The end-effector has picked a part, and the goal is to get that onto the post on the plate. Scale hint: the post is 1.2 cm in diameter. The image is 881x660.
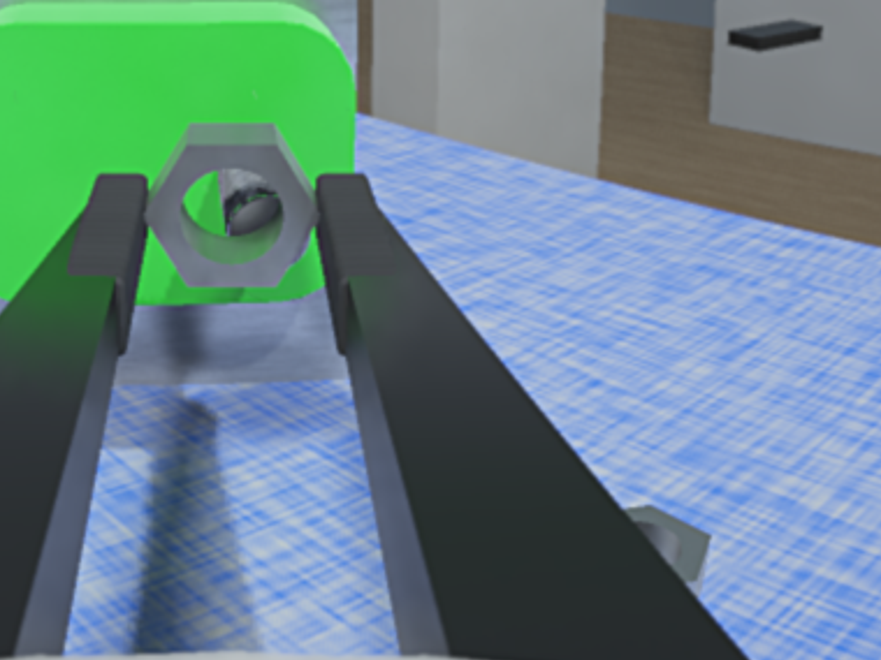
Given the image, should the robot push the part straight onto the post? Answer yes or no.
No. Tilt the part's back end 3° right, pivoting on its leading end. Move the part 3.8 mm right and 8.0 mm farther from the camera. Then guide it straight on.
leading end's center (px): (231, 191)
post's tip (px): (269, 234)
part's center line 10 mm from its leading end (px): (231, 216)
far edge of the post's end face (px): (276, 272)
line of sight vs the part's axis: 19°
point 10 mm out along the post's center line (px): (275, 262)
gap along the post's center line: 2.2 mm
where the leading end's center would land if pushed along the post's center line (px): (231, 186)
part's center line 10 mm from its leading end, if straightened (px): (235, 217)
